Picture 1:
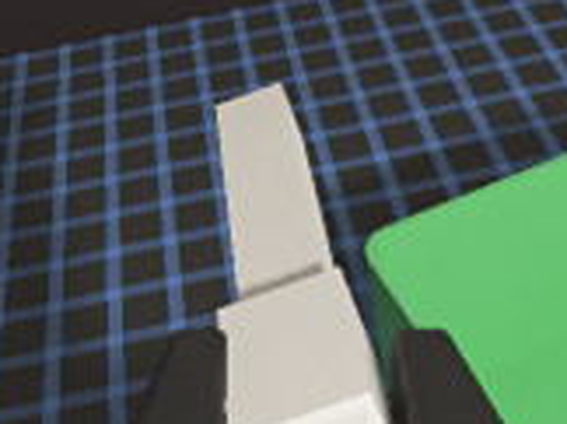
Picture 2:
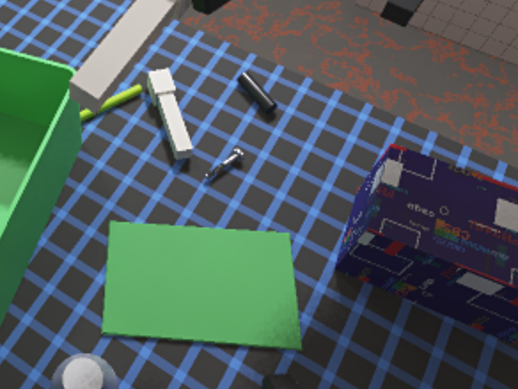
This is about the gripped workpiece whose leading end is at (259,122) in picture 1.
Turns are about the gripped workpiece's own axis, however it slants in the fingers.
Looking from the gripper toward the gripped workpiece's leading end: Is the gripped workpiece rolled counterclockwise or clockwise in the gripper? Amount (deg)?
19.8° counterclockwise

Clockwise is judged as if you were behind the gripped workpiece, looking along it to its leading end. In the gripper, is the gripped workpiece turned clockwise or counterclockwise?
counterclockwise

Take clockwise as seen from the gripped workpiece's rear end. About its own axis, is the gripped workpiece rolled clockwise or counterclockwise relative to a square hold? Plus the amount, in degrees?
19.8° counterclockwise

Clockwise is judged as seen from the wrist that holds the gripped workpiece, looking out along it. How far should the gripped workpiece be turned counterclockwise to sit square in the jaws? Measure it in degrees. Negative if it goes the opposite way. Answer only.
-19.8

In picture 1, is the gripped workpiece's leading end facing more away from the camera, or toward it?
away
